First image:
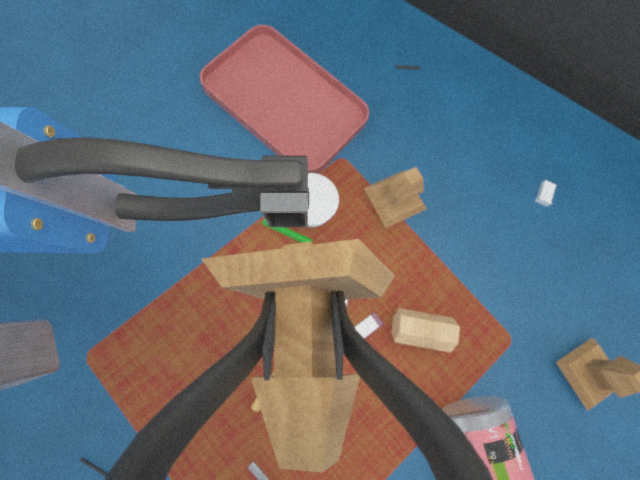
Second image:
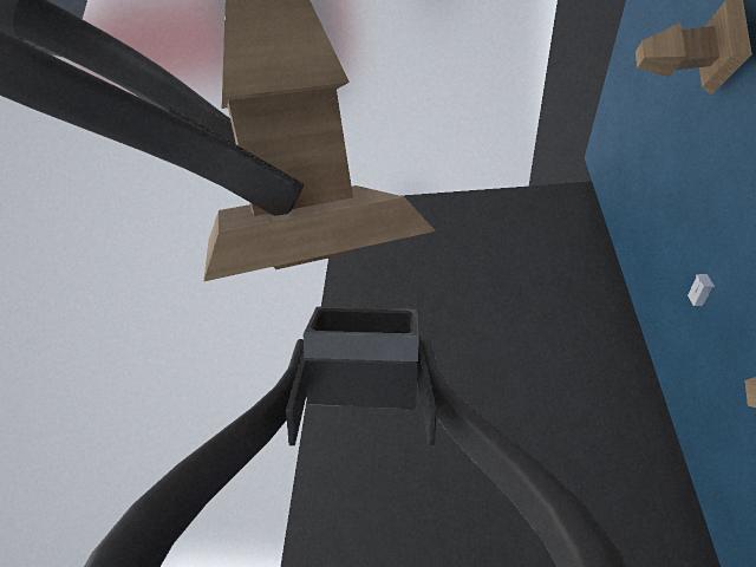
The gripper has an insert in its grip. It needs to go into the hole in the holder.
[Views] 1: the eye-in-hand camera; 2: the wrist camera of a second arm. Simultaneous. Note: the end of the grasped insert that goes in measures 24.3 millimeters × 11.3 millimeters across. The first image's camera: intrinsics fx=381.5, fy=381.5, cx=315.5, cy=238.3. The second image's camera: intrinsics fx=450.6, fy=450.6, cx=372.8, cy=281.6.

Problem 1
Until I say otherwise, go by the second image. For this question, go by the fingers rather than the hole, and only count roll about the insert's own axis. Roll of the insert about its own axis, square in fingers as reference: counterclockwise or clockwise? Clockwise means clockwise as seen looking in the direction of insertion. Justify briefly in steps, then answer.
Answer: Across its leading end, its midline runs from (273, 265) to (347, 249)
Square in the fingers, that would run from (274, 261) to (348, 252)
So it's rolled about 22° counterclockwise
Answer: counterclockwise
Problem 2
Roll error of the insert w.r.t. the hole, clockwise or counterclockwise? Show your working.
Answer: Across its leading end, its midline runs from (273, 265) to (347, 249)
Matched to the hole, that would run from (274, 261) to (348, 252)
So it's rolled about 22° counterclockwise
Answer: counterclockwise
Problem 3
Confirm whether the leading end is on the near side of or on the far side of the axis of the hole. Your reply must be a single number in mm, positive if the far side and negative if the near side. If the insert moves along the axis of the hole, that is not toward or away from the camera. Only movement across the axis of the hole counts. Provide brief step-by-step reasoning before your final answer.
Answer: The second image: leading end at (311, 257), hole at (363, 320)
The first image: leading end at (308, 251), hole at (286, 220)
Let g be the gap along the axis, d the offset away from the second image's camera, and s the offset to the right in the second image
s ≈ -14.9 mm
In the second image it looks 19.0 mm out along the axis: 0.91 g + 0.42 d + 0.03 s = 19.0
In the first image it looks 8.6 mm across the axis (right is positive): 0.98 d + 0.22 s = 8.6
Solving: g = 15.8 mm, d = 12.1 mm
Answer: 12.1
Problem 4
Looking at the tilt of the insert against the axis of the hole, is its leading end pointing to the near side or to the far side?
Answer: near side
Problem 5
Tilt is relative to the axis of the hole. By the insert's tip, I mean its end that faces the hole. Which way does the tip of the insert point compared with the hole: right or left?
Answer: Right
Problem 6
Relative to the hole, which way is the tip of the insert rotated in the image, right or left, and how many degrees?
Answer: Right, 8 degrees
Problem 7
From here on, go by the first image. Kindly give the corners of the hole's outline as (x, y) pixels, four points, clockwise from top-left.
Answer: (266, 213), (302, 213), (303, 226), (272, 226)
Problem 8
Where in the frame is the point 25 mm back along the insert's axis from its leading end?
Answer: (308, 316)
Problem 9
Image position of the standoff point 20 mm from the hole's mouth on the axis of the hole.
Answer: (286, 266)
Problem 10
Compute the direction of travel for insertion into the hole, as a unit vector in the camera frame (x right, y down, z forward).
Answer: [0.00, -0.99, 0.16]
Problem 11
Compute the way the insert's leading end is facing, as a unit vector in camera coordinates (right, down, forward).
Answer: [-0.01, -0.95, 0.30]
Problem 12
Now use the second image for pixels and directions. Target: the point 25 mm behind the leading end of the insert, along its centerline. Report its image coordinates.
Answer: (295, 173)
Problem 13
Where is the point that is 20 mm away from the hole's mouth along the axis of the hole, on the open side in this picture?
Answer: (362, 254)
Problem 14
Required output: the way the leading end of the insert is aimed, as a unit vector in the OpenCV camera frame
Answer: [0.14, 0.94, 0.32]
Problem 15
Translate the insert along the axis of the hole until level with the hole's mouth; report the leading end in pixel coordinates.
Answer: (313, 305)
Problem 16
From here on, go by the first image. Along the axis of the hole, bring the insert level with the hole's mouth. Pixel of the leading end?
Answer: (308, 211)
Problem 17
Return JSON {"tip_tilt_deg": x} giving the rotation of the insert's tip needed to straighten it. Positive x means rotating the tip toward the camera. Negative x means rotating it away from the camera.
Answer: {"tip_tilt_deg": 8}
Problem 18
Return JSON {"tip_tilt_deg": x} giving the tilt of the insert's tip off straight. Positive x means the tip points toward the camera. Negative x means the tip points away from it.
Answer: {"tip_tilt_deg": -8}
